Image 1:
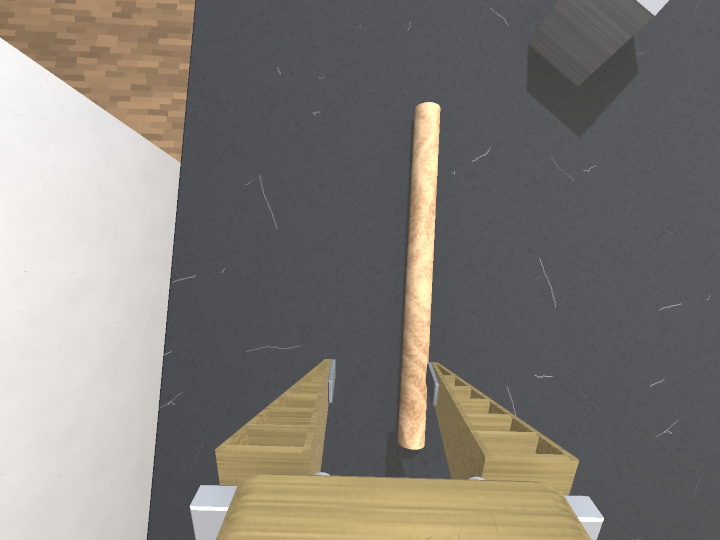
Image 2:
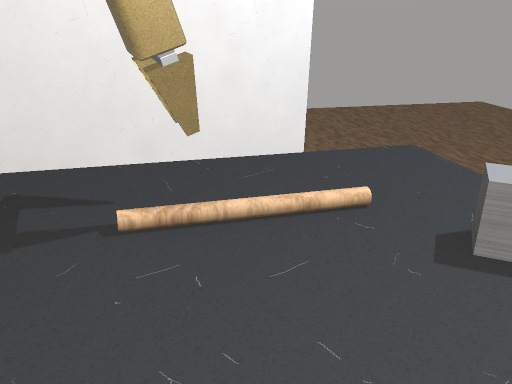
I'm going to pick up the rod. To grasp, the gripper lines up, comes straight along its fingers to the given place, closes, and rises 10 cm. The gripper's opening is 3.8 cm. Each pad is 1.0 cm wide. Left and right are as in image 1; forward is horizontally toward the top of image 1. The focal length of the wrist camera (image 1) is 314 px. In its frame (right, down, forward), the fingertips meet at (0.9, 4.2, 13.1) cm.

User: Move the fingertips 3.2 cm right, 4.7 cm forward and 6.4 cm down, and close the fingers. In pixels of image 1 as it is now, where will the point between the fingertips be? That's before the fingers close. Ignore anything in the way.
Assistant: (424, 267)

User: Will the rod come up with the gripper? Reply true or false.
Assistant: true
